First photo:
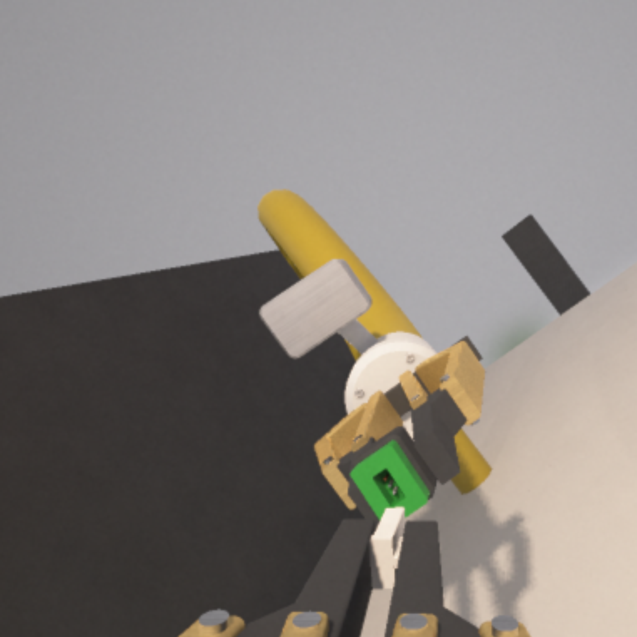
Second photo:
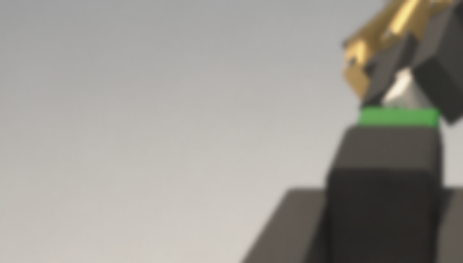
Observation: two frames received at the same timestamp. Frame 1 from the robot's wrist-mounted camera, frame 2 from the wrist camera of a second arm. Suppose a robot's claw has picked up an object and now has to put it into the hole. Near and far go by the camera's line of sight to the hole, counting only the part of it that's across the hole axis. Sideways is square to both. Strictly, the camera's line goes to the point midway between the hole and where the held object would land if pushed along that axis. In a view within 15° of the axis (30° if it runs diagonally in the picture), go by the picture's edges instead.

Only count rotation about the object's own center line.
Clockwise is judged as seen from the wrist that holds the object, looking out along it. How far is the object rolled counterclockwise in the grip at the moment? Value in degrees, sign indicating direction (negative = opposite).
6
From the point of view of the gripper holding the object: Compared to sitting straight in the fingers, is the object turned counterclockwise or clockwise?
Counterclockwise
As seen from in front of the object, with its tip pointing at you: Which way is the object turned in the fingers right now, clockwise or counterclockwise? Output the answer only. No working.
Clockwise
